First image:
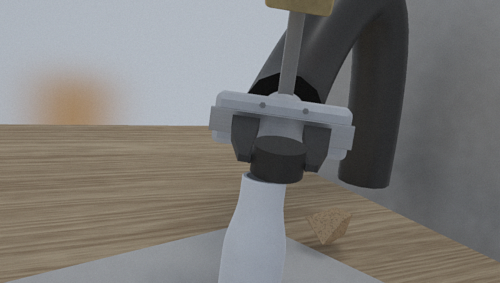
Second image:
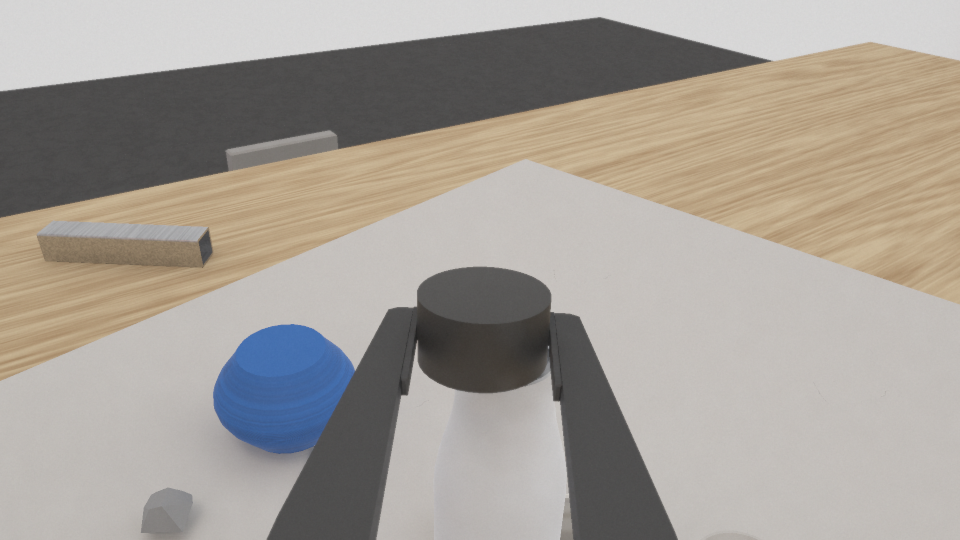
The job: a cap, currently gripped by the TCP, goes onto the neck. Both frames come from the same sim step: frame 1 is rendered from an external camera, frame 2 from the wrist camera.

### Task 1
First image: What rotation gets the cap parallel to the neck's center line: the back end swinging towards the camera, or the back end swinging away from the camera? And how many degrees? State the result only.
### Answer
Away, 7°
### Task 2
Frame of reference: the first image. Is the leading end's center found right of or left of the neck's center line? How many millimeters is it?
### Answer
Right, 6 mm
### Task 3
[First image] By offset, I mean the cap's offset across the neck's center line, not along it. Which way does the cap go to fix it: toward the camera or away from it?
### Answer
Toward the camera, 6 mm.
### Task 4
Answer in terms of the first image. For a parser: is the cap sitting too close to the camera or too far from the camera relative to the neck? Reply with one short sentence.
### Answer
It is too far from the camera.
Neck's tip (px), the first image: (264, 177)
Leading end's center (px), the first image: (276, 172)
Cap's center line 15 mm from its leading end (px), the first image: (280, 149)
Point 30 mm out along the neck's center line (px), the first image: (272, 126)
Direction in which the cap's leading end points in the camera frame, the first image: [-0.13, 0.93, 0.34]
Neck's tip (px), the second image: (507, 352)
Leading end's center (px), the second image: (482, 358)
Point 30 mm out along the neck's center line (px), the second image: (513, 246)
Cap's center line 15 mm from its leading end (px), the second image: (483, 302)
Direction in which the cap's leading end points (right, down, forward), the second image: [-0.03, 0.92, 0.39]
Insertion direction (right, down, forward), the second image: [-0.03, 0.86, 0.51]
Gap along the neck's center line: 2 mm
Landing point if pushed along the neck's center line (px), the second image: (481, 365)
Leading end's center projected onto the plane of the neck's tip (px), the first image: (275, 176)
